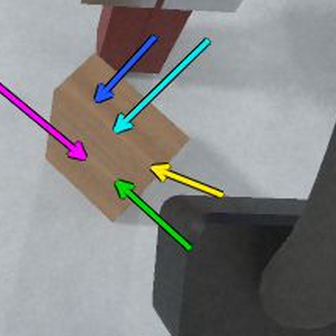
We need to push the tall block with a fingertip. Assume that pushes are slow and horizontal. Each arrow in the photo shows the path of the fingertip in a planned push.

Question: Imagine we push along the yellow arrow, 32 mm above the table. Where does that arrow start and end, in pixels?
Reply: From (221, 194) to (153, 167)

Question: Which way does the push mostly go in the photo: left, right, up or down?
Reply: left

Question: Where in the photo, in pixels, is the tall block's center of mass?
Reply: (105, 150)

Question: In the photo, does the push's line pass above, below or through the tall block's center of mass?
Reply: Through it

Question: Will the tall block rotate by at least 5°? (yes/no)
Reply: no
